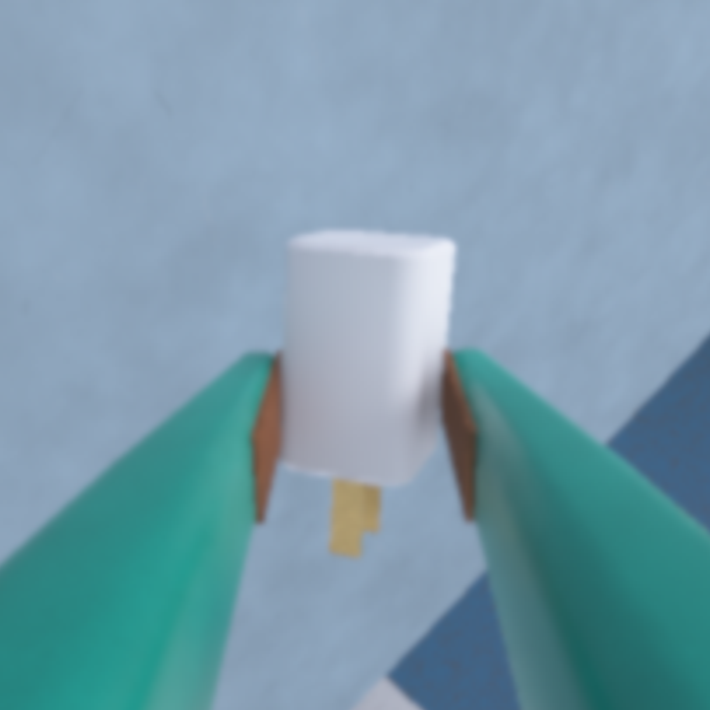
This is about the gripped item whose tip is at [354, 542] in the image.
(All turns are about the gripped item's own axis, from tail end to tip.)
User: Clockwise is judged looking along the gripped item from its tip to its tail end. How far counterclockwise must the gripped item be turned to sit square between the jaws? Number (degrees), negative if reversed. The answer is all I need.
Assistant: -17
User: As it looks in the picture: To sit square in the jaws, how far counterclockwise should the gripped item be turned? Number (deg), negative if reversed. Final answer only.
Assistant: +17
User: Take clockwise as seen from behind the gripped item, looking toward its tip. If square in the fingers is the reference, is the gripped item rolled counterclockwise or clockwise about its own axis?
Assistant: clockwise
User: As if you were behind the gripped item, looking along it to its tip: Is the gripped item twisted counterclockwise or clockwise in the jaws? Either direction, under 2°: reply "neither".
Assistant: clockwise
